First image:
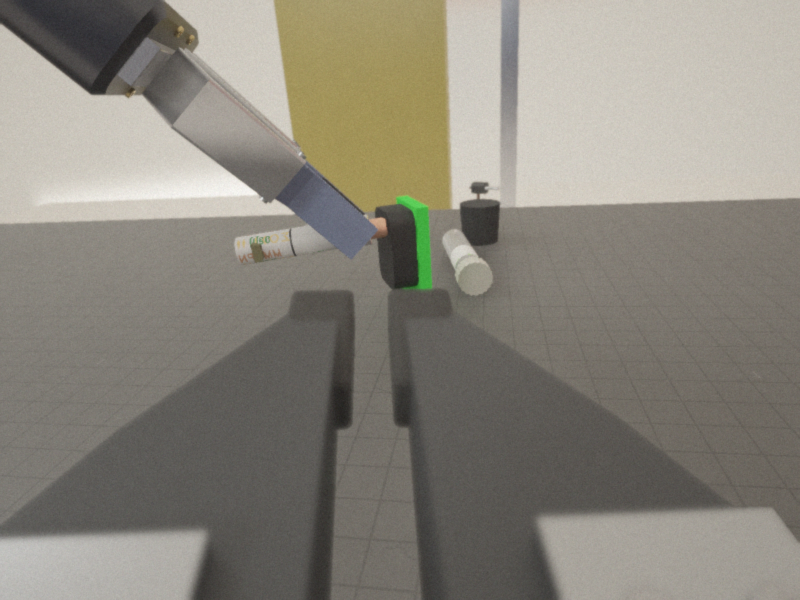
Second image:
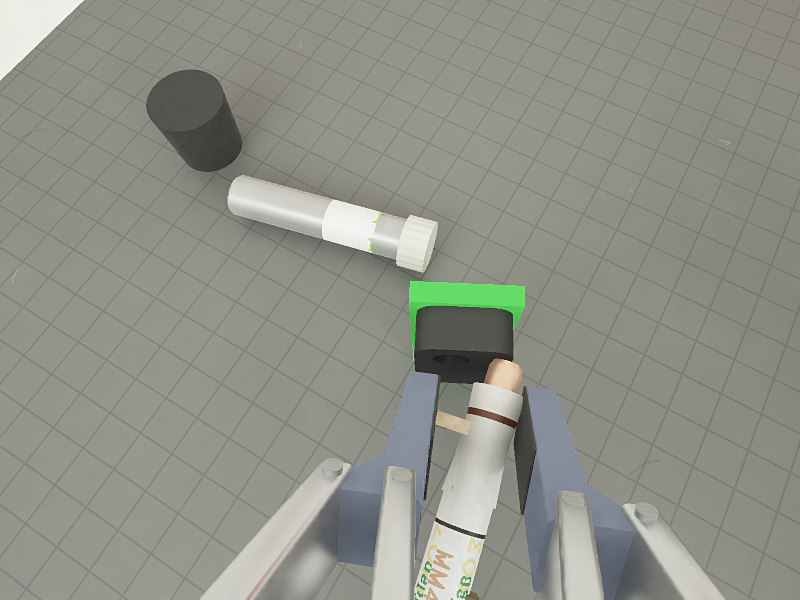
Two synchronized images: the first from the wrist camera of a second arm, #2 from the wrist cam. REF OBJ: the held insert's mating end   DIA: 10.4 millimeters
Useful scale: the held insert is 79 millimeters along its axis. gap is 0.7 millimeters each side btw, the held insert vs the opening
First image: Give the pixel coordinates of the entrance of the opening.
x=381, y=228

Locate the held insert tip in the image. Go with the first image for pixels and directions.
x=386, y=226

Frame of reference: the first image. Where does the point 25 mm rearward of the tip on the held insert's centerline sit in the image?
x=339, y=234

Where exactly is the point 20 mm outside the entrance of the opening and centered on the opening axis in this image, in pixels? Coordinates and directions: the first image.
x=346, y=233

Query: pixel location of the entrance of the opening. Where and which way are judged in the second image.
x=451, y=359

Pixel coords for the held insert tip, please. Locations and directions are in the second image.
x=507, y=363

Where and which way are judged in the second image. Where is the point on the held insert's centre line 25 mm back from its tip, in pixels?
x=484, y=442

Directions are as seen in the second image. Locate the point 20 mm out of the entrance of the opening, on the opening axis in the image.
x=449, y=423

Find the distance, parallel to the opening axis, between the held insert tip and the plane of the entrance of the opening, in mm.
1.6 mm

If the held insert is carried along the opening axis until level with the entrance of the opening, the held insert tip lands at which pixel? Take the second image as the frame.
x=507, y=358

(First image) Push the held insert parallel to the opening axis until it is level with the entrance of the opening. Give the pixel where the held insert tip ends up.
x=389, y=226

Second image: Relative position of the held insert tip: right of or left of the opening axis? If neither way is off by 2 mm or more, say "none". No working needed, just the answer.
Right

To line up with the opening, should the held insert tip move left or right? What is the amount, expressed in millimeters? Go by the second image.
Left, 17.5 mm

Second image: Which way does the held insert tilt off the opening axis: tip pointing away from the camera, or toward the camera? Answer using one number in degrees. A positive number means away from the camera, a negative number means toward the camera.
-4

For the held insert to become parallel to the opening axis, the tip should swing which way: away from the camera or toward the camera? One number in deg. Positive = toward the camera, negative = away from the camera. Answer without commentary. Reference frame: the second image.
-4

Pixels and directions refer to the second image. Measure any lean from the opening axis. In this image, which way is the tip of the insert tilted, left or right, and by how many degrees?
Right, 16 degrees

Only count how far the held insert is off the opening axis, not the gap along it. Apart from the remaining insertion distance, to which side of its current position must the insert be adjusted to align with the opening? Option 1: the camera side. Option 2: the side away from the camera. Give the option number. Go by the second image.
2

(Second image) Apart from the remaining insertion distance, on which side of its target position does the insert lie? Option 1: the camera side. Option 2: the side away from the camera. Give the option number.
1

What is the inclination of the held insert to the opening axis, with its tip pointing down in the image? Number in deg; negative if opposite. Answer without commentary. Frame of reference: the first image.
-1

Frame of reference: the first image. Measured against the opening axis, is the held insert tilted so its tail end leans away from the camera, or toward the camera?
Away

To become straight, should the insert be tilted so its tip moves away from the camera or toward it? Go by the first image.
It should be tilted so its tip moves away from the camera.
